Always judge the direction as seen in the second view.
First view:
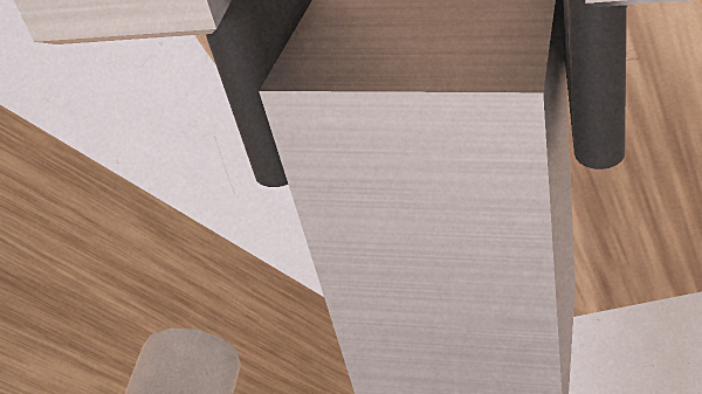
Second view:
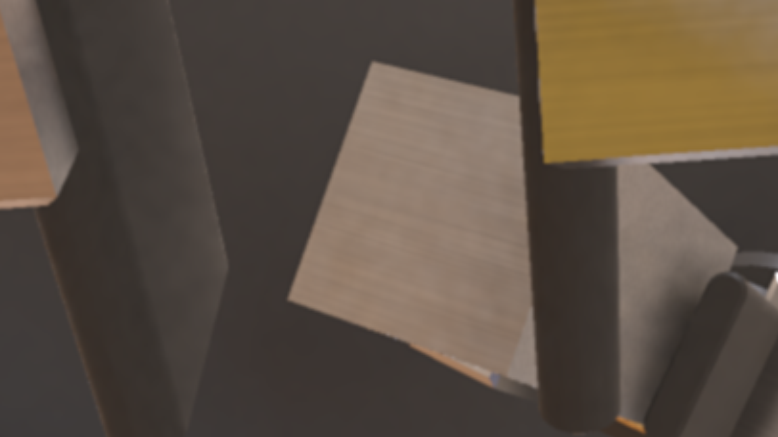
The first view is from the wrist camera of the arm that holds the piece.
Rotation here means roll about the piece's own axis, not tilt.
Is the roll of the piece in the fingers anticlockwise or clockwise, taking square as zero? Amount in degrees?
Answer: Anticlockwise, 7°
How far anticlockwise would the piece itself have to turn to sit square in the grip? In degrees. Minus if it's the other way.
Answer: -7
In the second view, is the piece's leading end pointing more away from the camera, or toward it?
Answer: Toward
